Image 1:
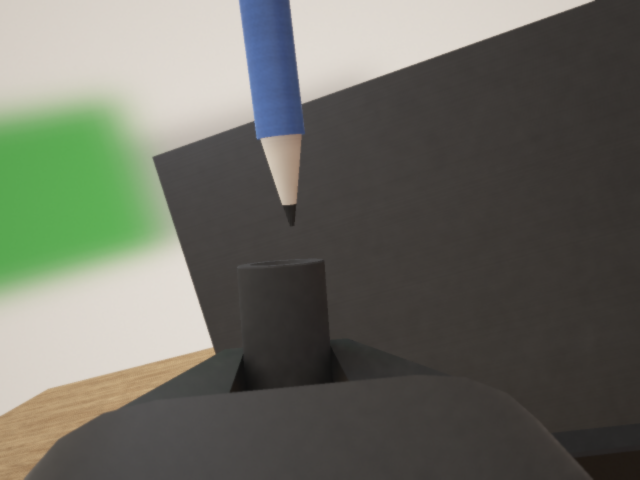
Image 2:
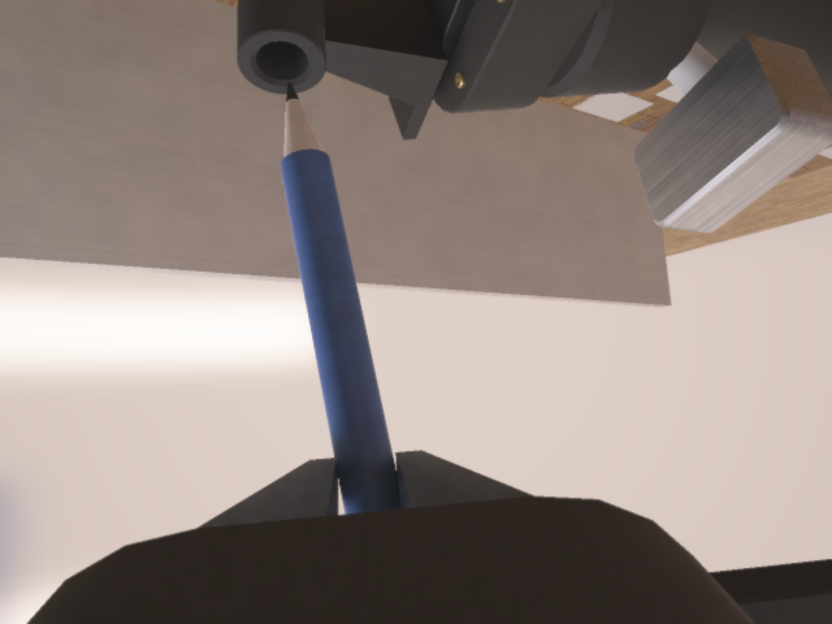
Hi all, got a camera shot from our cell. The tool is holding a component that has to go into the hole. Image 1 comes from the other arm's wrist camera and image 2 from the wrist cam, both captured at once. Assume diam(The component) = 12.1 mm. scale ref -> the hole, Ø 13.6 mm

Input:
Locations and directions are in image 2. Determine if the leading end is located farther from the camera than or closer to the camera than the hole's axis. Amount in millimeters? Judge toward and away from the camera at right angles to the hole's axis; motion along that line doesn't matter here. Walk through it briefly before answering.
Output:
Image 2: leading end at (289, 84), hole at (282, 64)
Image 1: leading end at (292, 225), hole at (280, 262)
Let g be the gap along the axis, d the offset away from image 2's camera, and s the offset to the right in image 2
s ≈ 1.7 mm
In image 2 it looks 4.4 mm out along the axis: 0.72 g + 0.69 d = 4.4
In image 1 it looks 3.6 mm across the axis (right is positive): -0.99 d + 0.1 s = 3.6
Solving: g = 9.4 mm, d = -3.5 mm
So: closer, 3.5 mm
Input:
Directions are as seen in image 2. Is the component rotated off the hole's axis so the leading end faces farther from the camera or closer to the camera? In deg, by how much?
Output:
closer, 4°
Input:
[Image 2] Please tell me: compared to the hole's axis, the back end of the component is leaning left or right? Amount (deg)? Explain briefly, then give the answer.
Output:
Leading end at (289, 84)
50 mm back along its center line: (325, 266)
If it were straight, that would be at (294, 262)
The difference has a component of 31.9 px right
At about 4.5 px/mm, that's 31.9 / 4.5 = 7.1 mm
Its back end leans asin(7.1 / 50) = 8° that way, so its leading end points left
So: right, 8°
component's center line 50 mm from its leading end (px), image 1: (266, 21)
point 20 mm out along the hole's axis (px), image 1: (275, 186)
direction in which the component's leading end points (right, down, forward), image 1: [0.11, 0.98, 0.17]
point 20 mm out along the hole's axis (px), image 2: (283, 127)
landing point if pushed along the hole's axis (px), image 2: (288, 55)
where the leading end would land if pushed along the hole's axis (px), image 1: (294, 261)
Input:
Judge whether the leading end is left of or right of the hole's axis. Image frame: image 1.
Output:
right
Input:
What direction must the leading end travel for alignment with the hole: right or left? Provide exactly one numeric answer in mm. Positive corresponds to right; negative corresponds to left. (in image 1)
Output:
-3.6
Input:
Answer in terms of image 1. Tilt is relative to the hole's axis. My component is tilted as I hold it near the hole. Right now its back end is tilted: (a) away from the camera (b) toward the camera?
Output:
b
